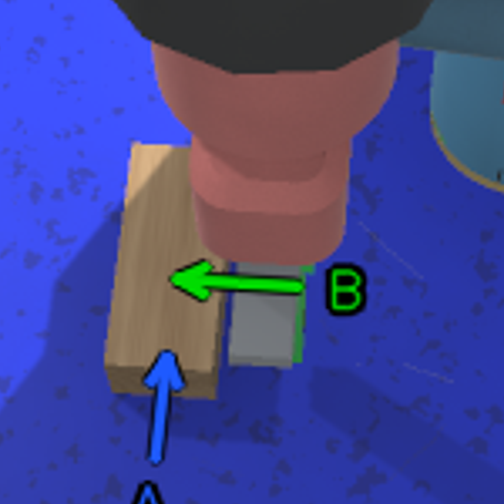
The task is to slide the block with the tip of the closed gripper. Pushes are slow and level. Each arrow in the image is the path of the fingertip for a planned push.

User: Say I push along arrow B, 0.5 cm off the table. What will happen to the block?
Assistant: It slides along with almost no turn.

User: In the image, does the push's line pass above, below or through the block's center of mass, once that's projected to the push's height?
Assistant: Through it

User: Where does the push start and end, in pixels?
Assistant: From (298, 286) to (178, 279)
